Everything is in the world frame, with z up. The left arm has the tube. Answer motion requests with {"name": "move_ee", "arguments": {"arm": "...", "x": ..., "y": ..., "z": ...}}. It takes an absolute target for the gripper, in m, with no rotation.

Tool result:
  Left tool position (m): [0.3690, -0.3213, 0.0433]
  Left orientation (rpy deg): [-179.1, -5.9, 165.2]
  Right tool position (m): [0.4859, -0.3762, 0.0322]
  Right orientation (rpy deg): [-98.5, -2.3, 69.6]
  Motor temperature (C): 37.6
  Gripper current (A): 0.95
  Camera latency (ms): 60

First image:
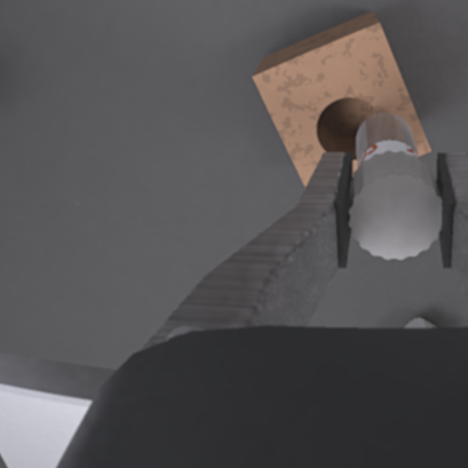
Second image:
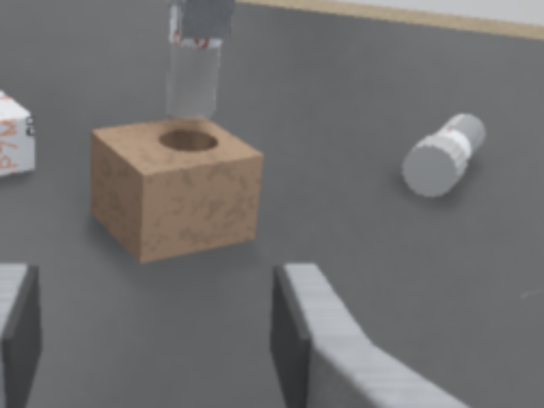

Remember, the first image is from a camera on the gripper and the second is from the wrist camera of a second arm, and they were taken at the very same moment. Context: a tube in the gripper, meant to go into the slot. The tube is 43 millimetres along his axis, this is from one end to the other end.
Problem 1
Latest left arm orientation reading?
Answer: [-179.1, -5.9, 165.2]
